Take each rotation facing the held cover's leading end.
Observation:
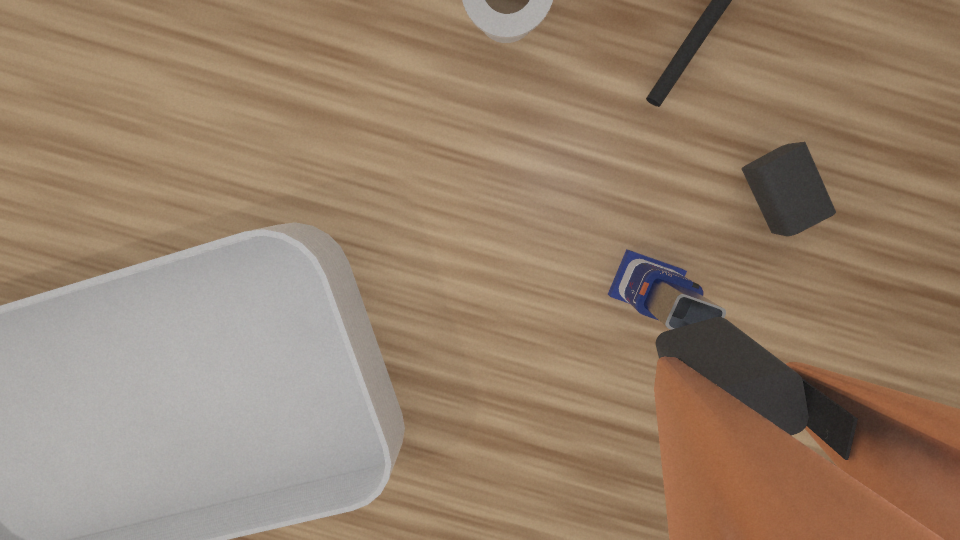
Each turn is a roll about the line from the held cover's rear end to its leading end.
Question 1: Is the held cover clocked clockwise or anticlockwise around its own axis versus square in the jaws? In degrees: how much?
19° clockwise

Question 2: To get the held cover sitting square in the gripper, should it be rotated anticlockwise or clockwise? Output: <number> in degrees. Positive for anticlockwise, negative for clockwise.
19

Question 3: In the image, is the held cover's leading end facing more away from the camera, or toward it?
Away
